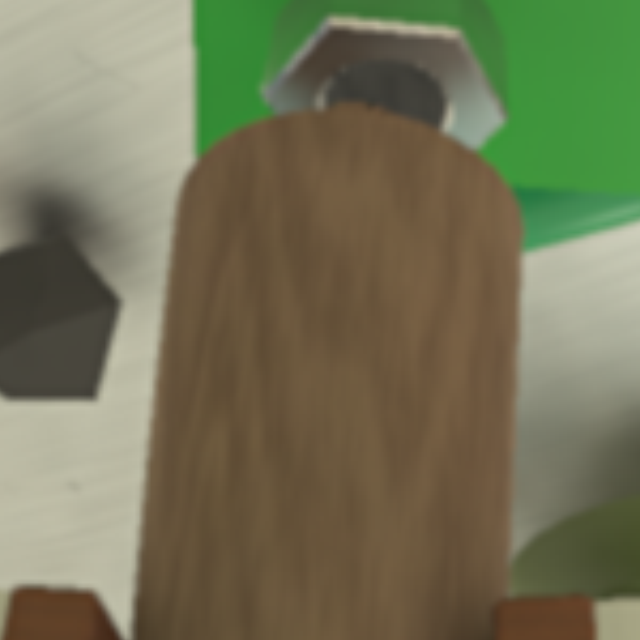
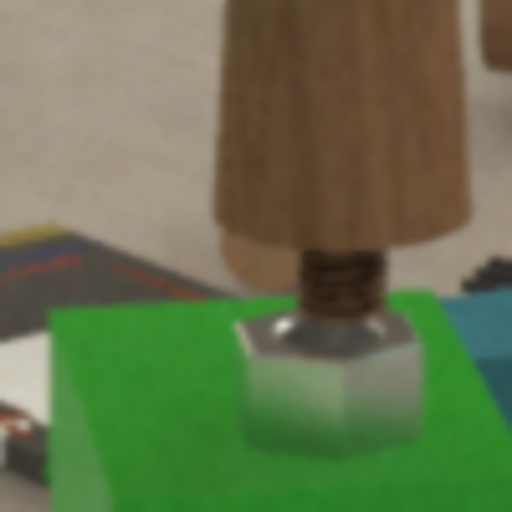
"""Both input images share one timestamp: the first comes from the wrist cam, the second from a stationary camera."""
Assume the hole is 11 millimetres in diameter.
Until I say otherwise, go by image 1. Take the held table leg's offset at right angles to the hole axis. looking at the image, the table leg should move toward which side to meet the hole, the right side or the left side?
the right side

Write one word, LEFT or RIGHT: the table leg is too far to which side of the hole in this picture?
LEFT

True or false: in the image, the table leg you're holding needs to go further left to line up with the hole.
False

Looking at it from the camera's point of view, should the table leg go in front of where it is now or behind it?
front

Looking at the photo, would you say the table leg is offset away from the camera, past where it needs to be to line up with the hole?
Yes

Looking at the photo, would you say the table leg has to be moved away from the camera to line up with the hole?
No
